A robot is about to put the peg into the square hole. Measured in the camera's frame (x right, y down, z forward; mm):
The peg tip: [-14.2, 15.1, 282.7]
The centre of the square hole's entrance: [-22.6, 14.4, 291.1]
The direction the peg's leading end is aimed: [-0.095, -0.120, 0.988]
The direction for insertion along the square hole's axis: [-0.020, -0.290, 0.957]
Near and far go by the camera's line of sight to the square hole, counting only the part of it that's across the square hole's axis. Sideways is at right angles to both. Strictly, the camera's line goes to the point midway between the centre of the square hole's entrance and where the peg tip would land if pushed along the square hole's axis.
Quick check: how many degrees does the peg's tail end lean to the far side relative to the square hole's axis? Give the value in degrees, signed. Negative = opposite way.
-10.4

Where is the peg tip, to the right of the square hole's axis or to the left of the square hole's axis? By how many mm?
right, 7.9 mm

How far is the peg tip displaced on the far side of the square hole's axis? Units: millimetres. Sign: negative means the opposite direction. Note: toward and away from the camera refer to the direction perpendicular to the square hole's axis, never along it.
-2.8

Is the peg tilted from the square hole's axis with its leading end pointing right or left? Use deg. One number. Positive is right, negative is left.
-3.0
